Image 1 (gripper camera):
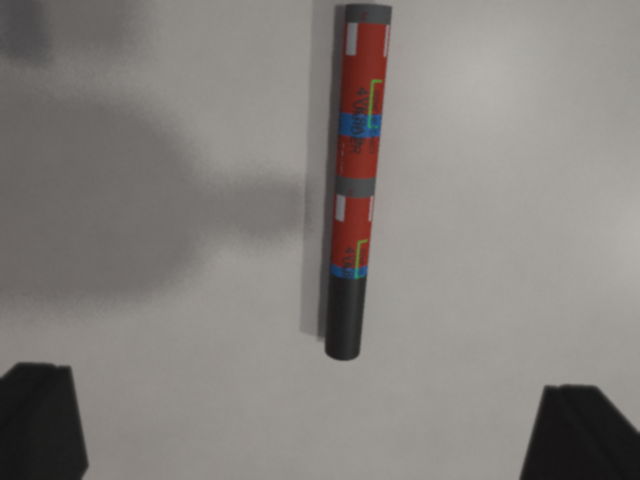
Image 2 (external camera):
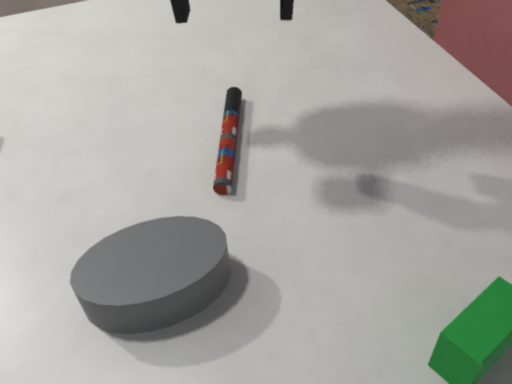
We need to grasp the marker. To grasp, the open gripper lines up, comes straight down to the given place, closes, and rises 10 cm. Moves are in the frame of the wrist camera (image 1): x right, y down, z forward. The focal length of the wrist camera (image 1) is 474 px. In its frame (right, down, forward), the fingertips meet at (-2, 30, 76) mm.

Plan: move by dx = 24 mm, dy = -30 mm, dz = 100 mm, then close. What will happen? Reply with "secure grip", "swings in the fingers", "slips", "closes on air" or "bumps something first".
closes on air

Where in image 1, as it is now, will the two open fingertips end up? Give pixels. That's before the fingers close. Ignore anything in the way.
(281, 235) and (474, 244)

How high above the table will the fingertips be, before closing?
24 mm

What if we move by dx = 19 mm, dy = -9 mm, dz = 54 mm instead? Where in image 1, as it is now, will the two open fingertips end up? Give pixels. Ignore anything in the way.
(250, 309) and (511, 320)

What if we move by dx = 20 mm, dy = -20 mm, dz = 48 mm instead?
(249, 270) and (523, 282)
